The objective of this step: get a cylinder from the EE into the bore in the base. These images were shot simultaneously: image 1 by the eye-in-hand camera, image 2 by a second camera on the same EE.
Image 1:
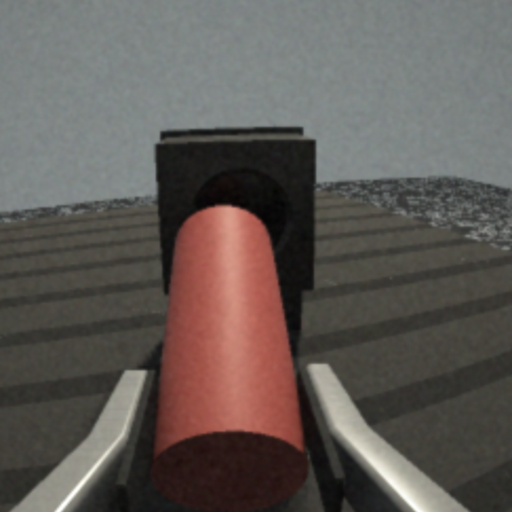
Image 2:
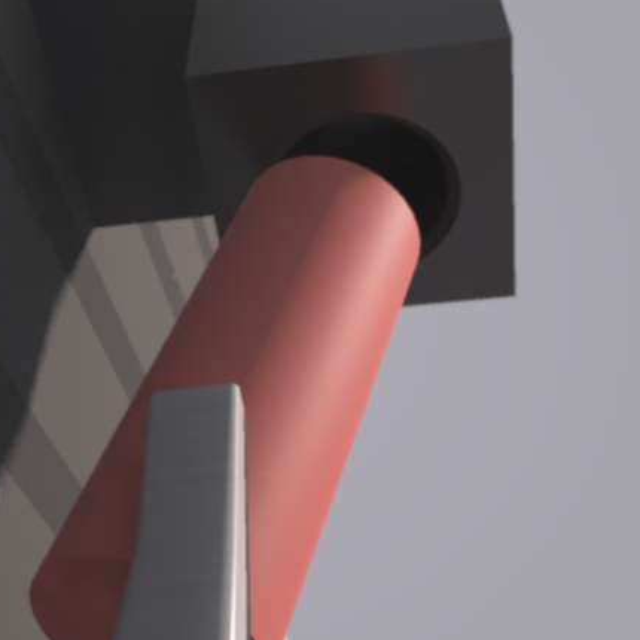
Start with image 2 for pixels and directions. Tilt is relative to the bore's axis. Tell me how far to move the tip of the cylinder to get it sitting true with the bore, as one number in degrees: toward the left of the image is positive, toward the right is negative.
16°
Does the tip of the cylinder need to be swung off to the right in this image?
No.
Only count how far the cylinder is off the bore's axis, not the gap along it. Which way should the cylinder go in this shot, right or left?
It should go right.
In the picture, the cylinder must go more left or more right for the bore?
More right
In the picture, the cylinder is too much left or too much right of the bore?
Too much left
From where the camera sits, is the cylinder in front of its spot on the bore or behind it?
in front
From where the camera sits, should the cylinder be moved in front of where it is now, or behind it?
behind
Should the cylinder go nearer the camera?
No
